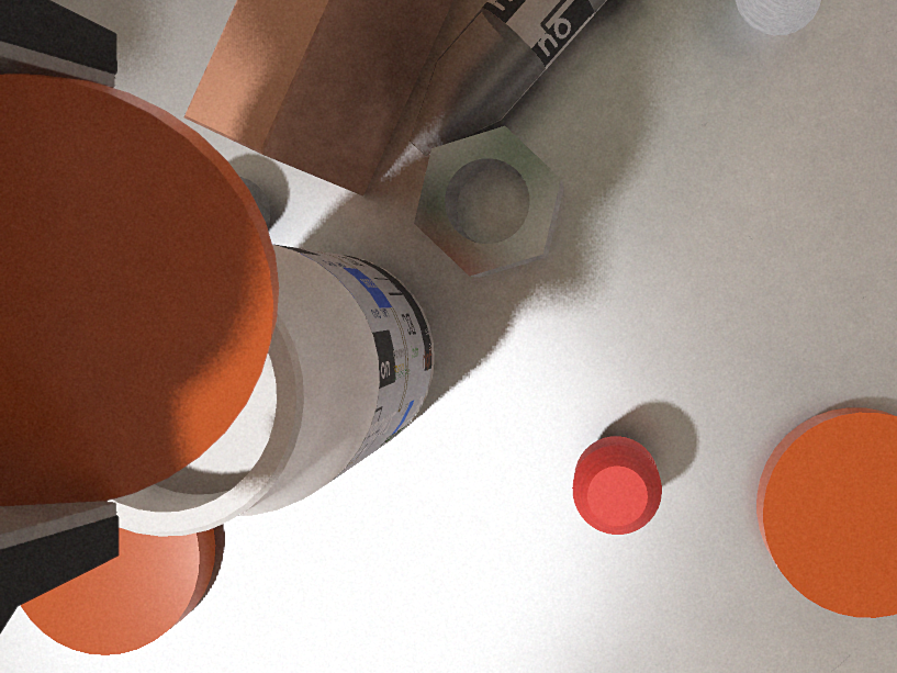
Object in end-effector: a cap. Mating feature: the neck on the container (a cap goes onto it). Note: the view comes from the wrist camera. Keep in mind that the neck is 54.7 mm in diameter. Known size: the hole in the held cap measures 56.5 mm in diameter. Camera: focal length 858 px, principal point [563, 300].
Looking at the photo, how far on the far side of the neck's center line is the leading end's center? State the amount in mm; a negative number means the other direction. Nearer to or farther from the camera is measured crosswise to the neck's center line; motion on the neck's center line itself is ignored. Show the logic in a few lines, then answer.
Leading end at [64, 286], neck at [161, 395]
Gap along the axis ≈ 37.9 mm
Pushed straight on, it lands at [188, 288]
Its miss has a component of 37.8 px closer to the camera
Scale that way ≈ 5.1 px/mm
Offset = 37.8 / 5.1 = 7.4 mm
Answer: -7.4

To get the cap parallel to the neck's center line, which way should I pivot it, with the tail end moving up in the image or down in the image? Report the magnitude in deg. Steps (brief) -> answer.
Leading end at [64, 286]
10 mm back along its center line: [41, 302]
If it were straight, that would be at [17, 285]
The difference has a component of 19.2 px down in the image
At about 7.34 px/mm, that's 19.2 / 7.34 = 2.6 mm
Its tail end leans asin(2.6 / 10) = 15° that way, so its leading end points up in the image
Answer: Up, 15 degrees

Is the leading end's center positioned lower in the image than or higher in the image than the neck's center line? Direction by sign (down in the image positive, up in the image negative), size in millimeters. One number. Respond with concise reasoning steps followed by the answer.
Leading end at [64, 286], neck at [161, 395]
Gap along the axis ≈ 37.9 mm
Pushed straight on, it lands at [188, 288]
Its miss has a component of 104.0 px up in the image
Scale that way ≈ 5.21 px/mm
Offset = 104.0 / 5.21 = 20.0 mm
Answer: -20.0

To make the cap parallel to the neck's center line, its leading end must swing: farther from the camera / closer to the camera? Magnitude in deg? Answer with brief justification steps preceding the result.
Leading end at [64, 286]
10 mm back along its center line: [41, 302]
If it were straight, that would be at [17, 285]
The difference has a component of 18.1 px closer to the camera
At about 7.13 px/mm, that's 18.1 / 7.13 = 2.5 mm
Its tail end leans asin(2.5 / 10) = 14° that way, so its leading end points farther from the camera
Answer: Closer, 14 degrees
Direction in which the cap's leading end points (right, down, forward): [-0.24, -0.24, 0.94]
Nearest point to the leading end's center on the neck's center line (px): [30, 426]
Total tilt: 21 degrees
